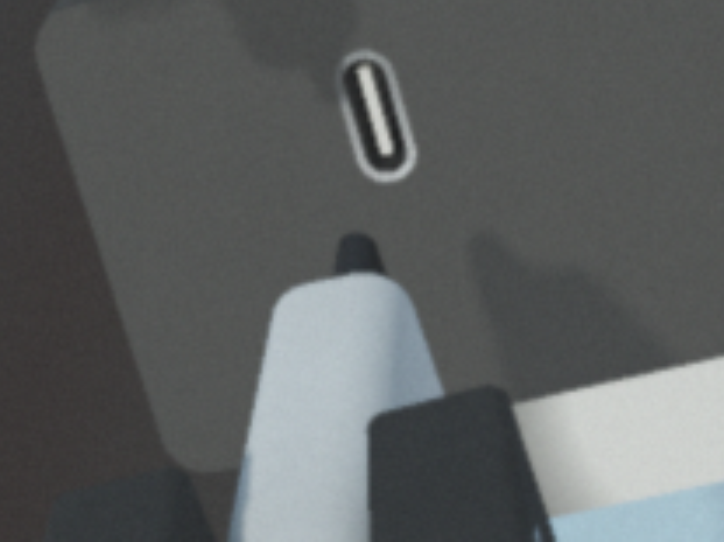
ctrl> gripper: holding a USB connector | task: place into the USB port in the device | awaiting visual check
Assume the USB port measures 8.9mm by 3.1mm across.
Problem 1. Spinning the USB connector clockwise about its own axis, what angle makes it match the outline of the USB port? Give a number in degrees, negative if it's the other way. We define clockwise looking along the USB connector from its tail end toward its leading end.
2
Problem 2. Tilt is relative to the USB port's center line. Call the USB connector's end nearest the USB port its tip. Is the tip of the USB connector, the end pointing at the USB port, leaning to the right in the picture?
Yes
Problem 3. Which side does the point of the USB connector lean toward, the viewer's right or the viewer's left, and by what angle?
The viewer's right, 4°
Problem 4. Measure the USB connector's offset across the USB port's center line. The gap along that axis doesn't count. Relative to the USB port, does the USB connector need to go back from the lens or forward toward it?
Forward toward the lens, 5 mm.
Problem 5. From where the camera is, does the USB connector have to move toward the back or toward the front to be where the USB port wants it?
front
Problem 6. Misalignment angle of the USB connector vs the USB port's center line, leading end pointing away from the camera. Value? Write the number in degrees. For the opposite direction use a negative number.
-6
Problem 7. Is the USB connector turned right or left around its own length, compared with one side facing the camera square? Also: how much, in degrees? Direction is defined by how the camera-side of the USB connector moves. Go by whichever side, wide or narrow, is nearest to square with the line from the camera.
left, 22°
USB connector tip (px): [371, 285]
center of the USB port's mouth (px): [375, 116]
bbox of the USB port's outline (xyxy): [343, 58, 407, 173]
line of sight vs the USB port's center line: 26°
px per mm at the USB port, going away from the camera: 13.3
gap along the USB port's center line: 13 mm
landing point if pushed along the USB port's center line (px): [372, 185]
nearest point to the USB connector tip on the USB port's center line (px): [375, 208]
